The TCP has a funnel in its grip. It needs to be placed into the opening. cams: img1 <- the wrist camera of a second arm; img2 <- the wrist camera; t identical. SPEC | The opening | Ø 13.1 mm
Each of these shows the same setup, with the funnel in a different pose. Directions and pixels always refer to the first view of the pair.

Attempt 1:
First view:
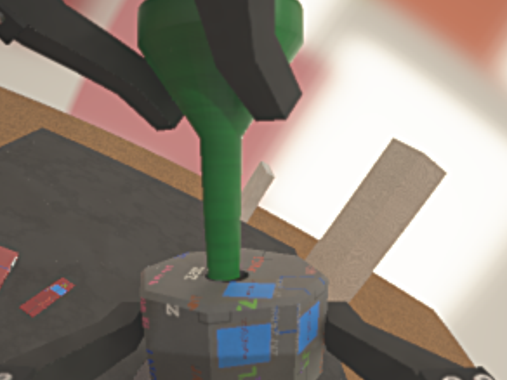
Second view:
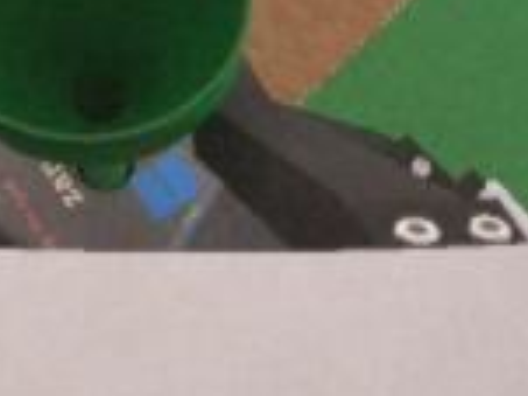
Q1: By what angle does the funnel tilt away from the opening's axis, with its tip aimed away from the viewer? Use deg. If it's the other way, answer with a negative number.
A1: 0
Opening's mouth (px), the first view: (227, 275)

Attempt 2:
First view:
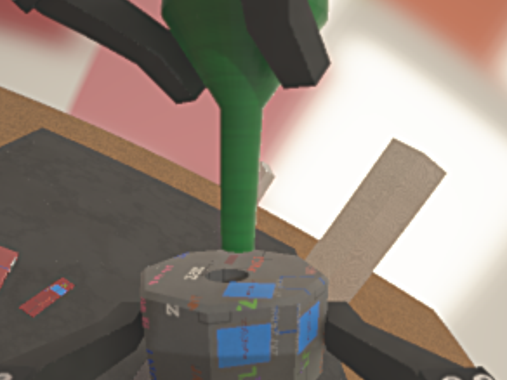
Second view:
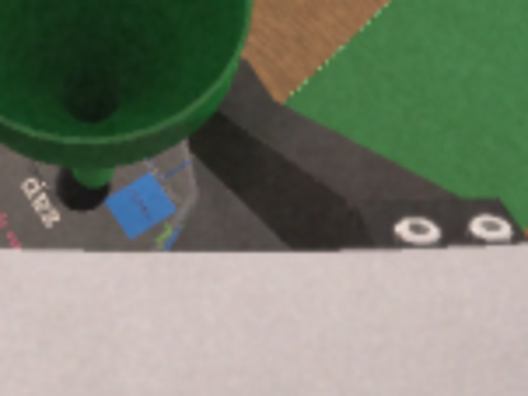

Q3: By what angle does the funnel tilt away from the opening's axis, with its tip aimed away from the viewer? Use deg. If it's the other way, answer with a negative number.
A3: 1
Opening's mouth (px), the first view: (227, 275)
